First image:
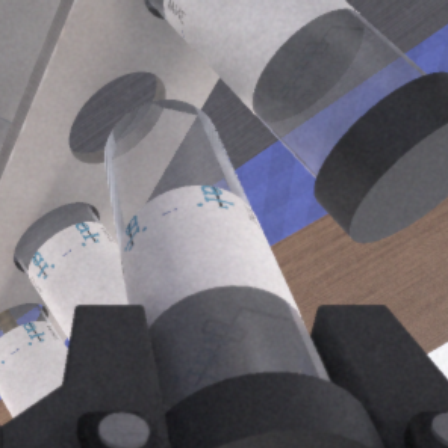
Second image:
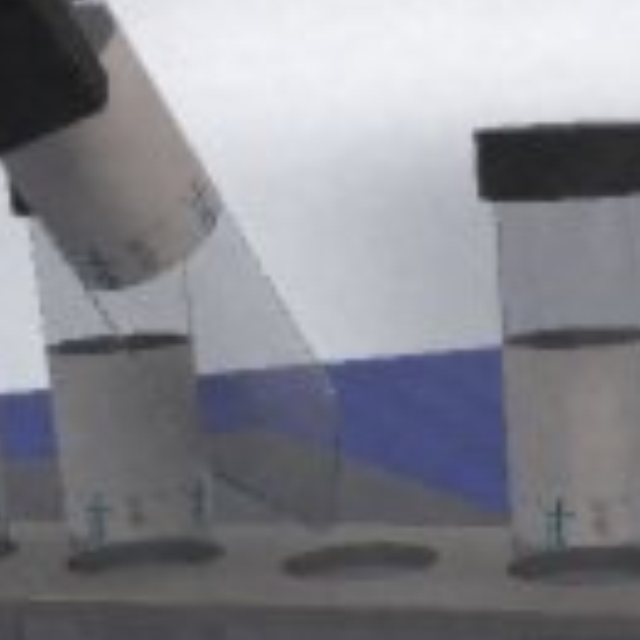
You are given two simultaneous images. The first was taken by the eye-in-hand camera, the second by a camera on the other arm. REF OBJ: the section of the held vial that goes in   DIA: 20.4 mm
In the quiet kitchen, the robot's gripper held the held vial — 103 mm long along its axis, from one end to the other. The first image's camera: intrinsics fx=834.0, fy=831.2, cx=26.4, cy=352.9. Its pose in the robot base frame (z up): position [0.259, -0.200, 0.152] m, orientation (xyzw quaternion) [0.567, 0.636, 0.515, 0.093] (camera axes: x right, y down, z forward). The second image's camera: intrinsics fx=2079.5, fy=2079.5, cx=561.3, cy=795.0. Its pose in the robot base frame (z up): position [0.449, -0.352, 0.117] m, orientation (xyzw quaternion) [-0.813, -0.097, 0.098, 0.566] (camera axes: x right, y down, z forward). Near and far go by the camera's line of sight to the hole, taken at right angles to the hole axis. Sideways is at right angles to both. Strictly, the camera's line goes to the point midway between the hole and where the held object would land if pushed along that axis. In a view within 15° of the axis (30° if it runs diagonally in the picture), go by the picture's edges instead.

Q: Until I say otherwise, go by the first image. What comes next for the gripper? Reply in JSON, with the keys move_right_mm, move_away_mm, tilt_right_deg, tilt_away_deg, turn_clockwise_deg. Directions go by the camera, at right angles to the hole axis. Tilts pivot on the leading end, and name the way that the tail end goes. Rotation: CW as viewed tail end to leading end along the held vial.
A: {"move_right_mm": -5.2, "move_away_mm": 1.6, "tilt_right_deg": 9, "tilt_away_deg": 34, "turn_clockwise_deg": 0}

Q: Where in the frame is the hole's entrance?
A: [117, 119]

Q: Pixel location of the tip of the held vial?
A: [149, 115]

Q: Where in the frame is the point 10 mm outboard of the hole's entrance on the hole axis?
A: [144, 152]

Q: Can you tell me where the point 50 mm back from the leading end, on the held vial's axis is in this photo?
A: [189, 245]

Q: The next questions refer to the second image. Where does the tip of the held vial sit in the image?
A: [327, 520]

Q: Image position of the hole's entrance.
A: [360, 561]

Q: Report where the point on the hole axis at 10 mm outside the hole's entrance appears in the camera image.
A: [354, 490]

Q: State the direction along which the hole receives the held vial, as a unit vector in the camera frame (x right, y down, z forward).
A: [0.05, 0.94, 0.34]

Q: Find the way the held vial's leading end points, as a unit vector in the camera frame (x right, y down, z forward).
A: [0.35, 0.60, 0.72]

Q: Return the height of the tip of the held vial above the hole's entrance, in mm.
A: 5.5 mm

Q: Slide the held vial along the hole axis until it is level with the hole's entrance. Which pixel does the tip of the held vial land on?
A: [330, 557]

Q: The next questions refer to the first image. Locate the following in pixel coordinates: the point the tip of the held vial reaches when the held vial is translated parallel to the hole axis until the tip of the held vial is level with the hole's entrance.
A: [134, 98]

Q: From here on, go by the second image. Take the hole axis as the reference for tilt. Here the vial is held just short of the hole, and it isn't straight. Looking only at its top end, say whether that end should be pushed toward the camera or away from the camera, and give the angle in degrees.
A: Away from the camera, 28°

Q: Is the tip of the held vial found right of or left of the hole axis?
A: left

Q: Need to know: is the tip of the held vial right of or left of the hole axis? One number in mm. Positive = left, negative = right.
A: 4.2
